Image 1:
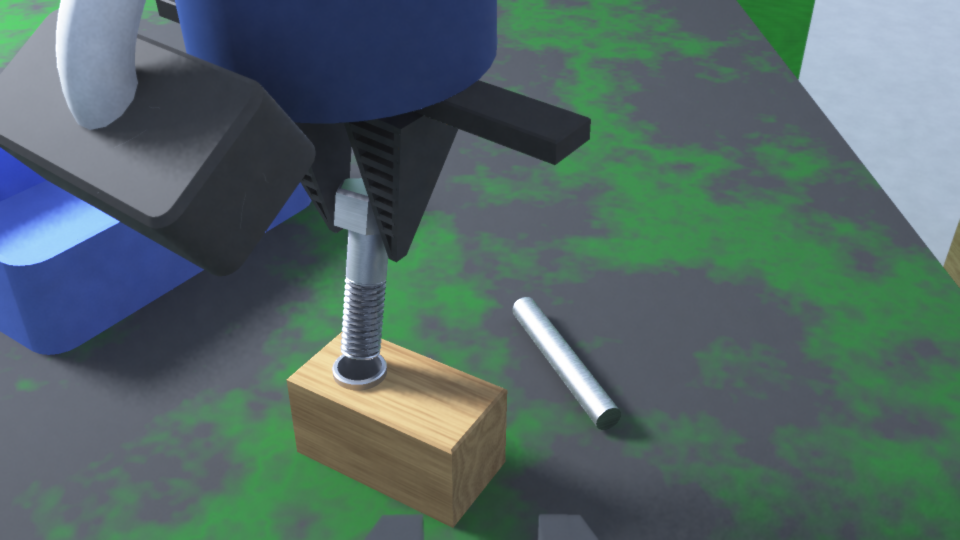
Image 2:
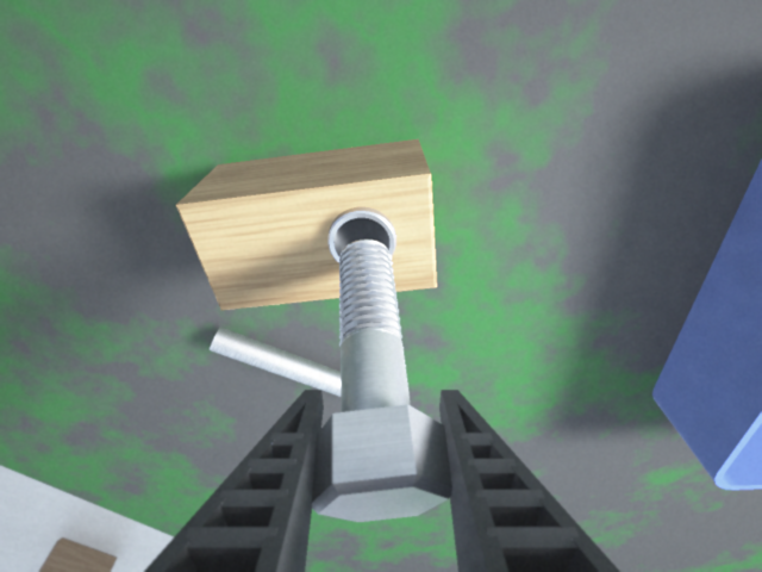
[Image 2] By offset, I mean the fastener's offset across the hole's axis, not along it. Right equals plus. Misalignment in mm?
0.9 mm
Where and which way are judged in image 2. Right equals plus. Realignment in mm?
-0.9 mm
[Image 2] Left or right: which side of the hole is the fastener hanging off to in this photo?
right
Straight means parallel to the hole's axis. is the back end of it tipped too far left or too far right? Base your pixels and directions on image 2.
right
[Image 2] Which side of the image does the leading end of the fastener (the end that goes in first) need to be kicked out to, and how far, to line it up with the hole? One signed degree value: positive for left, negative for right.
-5°
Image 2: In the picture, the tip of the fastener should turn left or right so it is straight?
right
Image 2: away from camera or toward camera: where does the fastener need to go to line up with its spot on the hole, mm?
toward camera, 1.5 mm
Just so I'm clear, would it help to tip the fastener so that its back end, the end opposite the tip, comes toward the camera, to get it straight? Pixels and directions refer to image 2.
Yes
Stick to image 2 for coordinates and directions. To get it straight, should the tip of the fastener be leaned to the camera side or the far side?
Lean it 15° to the far side.
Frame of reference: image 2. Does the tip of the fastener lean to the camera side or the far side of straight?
It leans to the camera side, by 15°.
